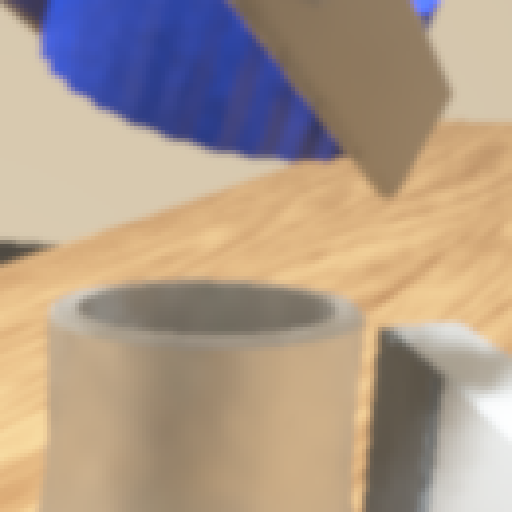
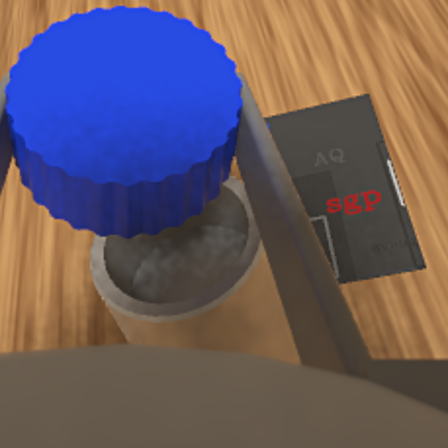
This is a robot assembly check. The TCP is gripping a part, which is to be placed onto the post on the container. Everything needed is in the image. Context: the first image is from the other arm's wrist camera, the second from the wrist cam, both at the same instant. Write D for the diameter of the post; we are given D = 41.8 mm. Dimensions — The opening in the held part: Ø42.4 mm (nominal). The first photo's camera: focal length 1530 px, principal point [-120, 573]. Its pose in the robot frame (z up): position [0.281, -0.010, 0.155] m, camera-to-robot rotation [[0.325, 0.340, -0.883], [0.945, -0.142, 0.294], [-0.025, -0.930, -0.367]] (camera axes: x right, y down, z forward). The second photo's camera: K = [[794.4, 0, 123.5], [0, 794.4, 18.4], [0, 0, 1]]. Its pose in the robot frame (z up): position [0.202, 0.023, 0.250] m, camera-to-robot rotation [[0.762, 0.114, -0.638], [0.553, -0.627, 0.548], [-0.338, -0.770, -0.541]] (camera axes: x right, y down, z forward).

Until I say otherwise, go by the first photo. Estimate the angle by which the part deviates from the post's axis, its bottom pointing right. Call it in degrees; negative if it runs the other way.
-14.3
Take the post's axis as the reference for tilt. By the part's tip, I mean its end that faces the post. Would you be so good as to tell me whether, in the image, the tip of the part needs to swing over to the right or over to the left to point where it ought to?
It needs to swing 14.3° over to the right.
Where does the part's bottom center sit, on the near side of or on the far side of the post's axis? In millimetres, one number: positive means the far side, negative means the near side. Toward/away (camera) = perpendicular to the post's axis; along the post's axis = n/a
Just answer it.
3.8
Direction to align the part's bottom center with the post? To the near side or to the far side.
Near side
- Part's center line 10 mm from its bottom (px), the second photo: [124, 109]
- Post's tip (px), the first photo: [204, 306]
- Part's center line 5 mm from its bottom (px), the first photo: [225, 43]
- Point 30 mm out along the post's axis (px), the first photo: [216, 72]
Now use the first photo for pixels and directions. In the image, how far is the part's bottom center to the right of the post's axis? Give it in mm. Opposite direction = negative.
-0.4
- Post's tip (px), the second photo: [174, 236]
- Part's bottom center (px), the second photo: [124, 140]
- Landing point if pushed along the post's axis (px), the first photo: [201, 300]
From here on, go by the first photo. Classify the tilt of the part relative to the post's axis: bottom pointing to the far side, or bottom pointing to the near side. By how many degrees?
Far side, 16.1°
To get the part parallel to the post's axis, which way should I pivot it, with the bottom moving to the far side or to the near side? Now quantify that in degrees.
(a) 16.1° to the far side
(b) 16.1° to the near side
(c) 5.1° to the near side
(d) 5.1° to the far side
b
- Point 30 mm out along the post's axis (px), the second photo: [130, 145]
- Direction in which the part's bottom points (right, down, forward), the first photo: [-0.16, 0.75, 0.64]
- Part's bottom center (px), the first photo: [213, 80]
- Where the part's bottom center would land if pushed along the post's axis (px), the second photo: [166, 226]
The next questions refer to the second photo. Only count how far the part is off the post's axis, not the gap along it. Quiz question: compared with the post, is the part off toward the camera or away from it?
Away from it
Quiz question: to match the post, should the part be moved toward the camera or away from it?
Toward it
